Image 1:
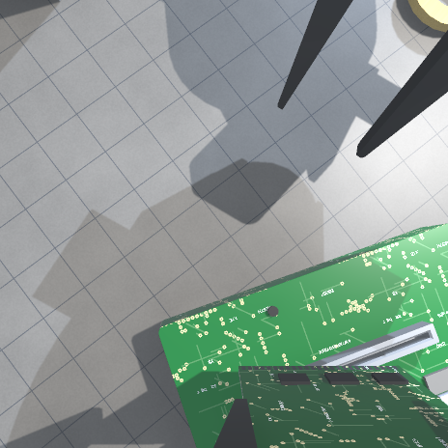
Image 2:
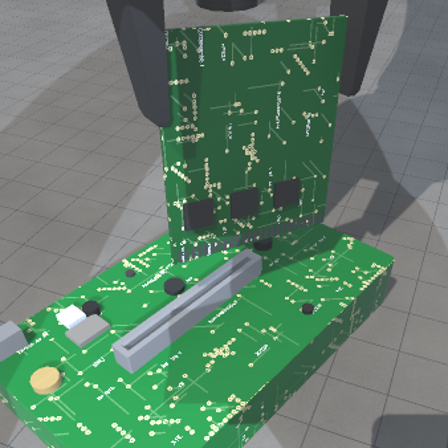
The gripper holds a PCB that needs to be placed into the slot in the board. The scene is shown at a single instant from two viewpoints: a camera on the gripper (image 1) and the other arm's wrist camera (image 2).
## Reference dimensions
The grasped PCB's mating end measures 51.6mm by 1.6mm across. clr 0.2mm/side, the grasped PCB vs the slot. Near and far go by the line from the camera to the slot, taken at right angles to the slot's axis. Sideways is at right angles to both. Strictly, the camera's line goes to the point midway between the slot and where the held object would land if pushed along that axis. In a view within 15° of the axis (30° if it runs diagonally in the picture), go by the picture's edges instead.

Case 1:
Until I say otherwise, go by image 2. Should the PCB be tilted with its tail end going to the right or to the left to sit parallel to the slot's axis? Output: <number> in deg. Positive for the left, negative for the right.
1

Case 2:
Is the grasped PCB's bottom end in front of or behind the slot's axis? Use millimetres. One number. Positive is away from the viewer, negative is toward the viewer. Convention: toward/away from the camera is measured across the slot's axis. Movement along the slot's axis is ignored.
8.6

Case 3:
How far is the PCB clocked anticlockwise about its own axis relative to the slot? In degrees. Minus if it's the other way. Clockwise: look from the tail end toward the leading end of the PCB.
-19

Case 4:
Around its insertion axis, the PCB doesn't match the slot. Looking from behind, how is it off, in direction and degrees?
Clockwise by 19°

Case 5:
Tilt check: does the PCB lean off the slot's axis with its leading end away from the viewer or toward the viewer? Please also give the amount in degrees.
7° toward

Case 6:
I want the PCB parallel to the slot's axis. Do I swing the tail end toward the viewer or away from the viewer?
toward
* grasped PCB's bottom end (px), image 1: (318, 368)
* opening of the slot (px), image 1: (364, 360)
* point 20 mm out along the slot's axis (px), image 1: (389, 373)
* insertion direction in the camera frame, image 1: [-0.06, 0.10, 0.99]
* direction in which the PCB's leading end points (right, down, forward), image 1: [0.01, 0.00, 1.00]
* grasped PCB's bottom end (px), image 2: (252, 241)
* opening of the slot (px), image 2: (193, 297)
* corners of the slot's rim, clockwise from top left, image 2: (124, 344), (246, 255), (251, 257), (129, 347)
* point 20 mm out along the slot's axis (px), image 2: (187, 244)
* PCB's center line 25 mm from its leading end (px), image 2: (254, 159)
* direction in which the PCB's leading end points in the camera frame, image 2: [-0.02, 0.78, 0.62]
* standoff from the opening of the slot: 13.5 mm
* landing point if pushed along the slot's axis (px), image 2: (252, 275)
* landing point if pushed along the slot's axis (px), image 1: (306, 359)
